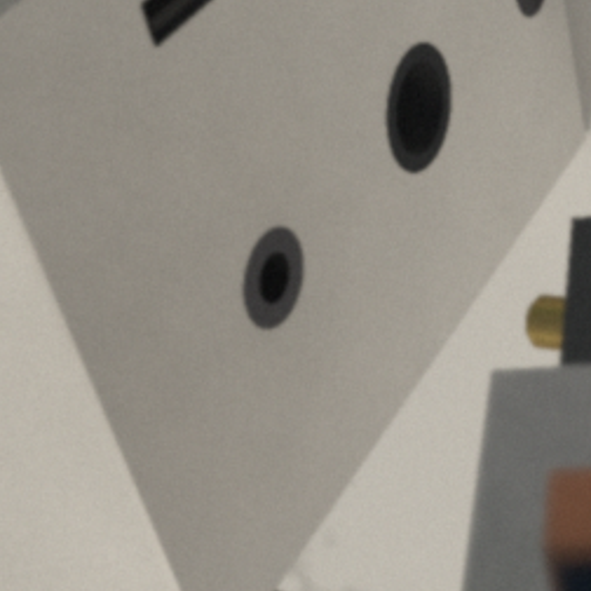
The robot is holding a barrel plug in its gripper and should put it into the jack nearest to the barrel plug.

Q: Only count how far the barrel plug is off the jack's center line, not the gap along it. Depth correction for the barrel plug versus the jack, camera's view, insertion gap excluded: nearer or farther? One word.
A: farther
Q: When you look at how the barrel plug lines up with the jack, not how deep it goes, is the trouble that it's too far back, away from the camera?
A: No
